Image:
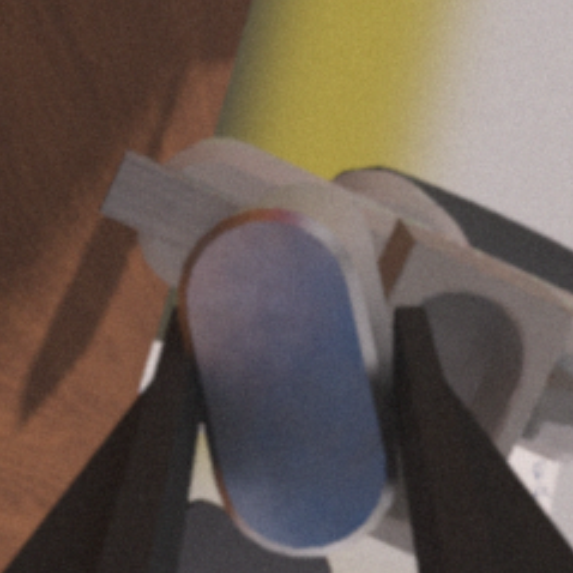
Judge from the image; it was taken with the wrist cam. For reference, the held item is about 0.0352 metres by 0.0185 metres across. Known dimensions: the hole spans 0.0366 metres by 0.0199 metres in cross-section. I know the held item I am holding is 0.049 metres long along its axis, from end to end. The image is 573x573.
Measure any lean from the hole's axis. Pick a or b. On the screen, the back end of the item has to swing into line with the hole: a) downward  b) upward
a
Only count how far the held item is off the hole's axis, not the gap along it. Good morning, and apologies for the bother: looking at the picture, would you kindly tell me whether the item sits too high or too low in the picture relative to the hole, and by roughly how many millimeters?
Too high, by 17.7 mm
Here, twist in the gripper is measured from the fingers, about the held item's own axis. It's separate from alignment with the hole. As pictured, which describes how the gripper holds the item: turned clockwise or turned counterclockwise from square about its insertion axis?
It's held turned counterclockwise from square.
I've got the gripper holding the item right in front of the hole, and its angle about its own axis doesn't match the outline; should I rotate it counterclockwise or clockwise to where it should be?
Rotate it 37° clockwise.
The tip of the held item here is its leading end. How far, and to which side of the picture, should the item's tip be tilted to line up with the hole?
5° to the left
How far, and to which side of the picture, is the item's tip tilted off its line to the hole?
5° to the right
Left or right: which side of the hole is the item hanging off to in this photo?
left
